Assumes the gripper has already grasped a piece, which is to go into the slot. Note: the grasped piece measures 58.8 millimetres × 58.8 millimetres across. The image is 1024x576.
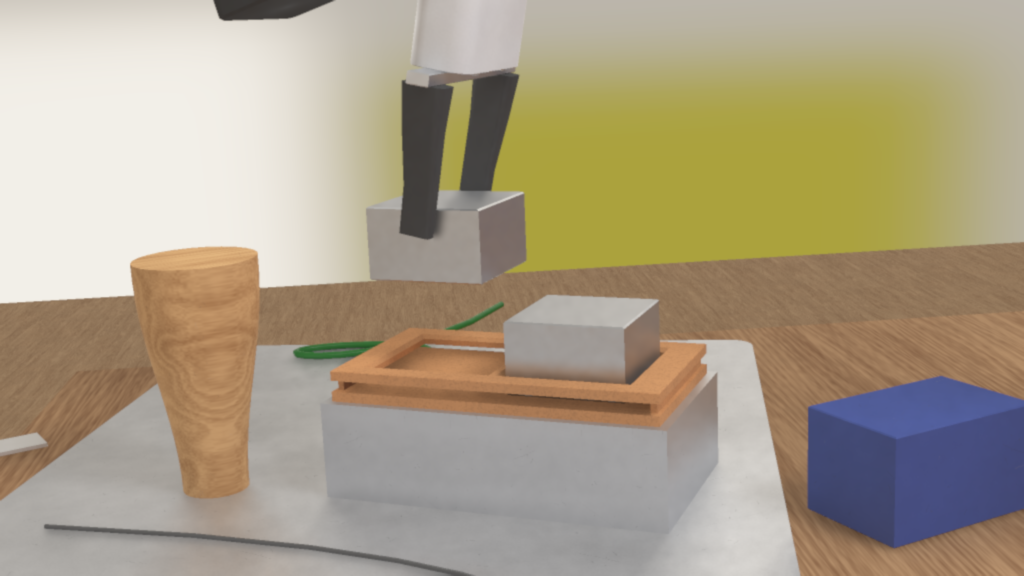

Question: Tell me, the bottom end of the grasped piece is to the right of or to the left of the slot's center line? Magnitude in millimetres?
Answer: 0.7 mm right

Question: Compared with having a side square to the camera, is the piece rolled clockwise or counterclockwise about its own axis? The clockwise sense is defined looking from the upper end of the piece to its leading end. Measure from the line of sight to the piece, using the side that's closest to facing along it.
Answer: Clockwise

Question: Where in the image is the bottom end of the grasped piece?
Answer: (450, 270)

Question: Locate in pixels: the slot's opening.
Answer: (453, 353)

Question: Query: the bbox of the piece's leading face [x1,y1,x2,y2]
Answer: [372, 258, 524, 285]

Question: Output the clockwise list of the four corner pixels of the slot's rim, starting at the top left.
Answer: (369, 366), (423, 335), (533, 341), (486, 373)

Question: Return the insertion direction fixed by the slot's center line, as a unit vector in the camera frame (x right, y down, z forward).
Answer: [0.04, 0.98, 0.21]

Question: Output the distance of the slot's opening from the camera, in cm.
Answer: 67.0 cm

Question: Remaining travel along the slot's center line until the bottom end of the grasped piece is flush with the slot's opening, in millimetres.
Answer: 42.1 mm

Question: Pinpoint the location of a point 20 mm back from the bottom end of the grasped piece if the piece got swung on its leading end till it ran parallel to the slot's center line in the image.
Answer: (448, 231)

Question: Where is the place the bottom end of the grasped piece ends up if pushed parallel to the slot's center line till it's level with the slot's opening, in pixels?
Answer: (454, 352)
